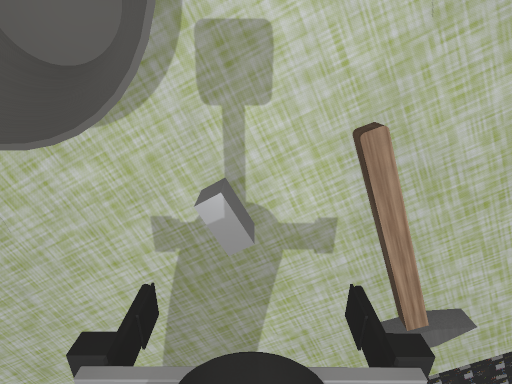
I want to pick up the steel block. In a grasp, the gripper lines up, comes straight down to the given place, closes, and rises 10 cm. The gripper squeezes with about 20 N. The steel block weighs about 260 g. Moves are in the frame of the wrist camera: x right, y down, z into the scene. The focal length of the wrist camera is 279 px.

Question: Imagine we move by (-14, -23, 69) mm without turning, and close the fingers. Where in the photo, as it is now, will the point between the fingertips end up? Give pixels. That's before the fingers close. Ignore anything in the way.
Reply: (236, 238)

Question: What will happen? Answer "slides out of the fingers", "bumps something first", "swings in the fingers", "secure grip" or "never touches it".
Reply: secure grip
